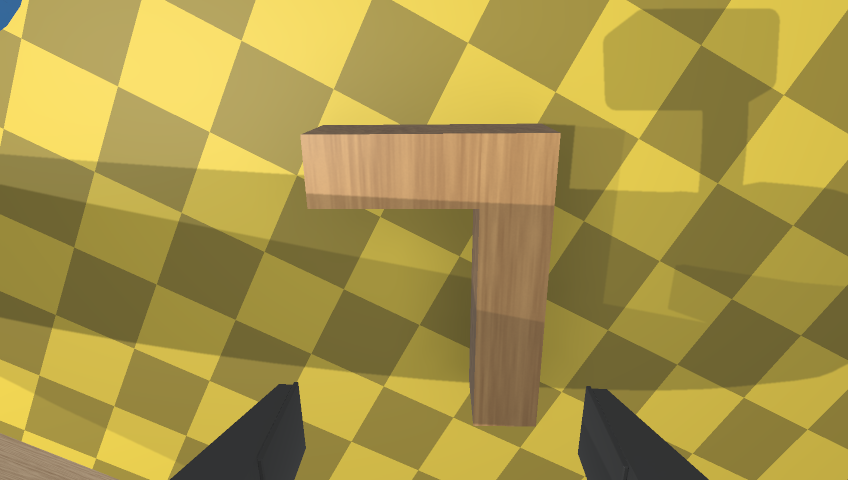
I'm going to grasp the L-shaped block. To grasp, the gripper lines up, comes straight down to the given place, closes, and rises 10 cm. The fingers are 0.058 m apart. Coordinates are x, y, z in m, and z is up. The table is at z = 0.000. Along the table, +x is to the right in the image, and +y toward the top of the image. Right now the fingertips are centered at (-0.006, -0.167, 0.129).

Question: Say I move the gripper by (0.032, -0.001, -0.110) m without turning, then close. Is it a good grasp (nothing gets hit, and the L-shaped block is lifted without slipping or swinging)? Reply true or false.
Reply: true

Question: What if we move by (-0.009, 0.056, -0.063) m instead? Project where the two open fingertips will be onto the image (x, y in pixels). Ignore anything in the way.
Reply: (314, 114) and (509, 113)

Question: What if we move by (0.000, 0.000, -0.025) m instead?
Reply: (329, 351) and (554, 353)

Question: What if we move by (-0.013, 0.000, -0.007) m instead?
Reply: (255, 393) and (515, 397)

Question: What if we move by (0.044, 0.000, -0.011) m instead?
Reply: (507, 387) and (767, 391)

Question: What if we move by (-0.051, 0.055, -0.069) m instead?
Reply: (186, 117) and (371, 116)

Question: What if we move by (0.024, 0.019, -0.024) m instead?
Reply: (423, 284) and (665, 285)

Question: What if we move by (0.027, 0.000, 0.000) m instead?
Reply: (429, 418) and (713, 423)
